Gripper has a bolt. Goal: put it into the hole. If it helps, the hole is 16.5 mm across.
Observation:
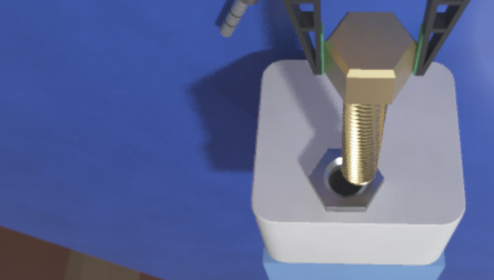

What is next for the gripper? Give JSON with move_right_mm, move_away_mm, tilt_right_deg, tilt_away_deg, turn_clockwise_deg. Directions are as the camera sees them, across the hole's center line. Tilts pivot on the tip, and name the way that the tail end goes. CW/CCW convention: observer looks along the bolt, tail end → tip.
{"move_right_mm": -5.5, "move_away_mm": -0.4, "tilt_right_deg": 0, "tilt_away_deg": 0, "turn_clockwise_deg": 0}
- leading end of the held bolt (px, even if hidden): (359, 169)
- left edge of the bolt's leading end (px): (342, 168)
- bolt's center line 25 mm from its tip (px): (361, 141)
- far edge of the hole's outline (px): (347, 161)
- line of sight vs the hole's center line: 26°
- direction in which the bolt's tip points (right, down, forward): [0.02, 0.43, 0.90]
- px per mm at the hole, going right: 2.2
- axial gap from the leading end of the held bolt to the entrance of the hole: 7.7 mm
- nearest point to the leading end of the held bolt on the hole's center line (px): (346, 169)
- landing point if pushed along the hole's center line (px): (358, 177)
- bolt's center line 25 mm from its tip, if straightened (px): (361, 141)
